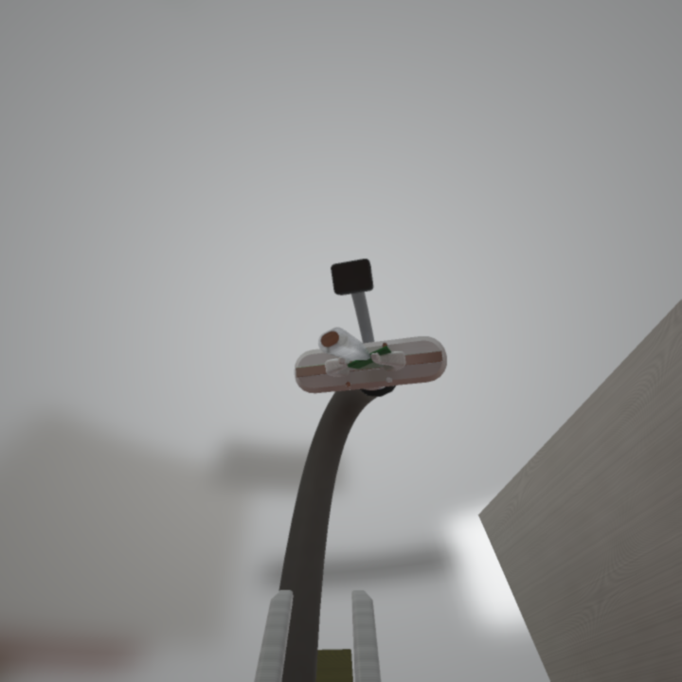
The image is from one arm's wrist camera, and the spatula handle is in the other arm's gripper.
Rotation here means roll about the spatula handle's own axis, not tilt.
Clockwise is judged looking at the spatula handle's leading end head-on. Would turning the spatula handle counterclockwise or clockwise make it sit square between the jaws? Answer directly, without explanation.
Clockwise

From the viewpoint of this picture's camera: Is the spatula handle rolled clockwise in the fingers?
No

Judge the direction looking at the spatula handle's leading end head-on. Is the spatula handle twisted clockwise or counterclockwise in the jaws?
Counterclockwise

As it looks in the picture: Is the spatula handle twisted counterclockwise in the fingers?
Yes
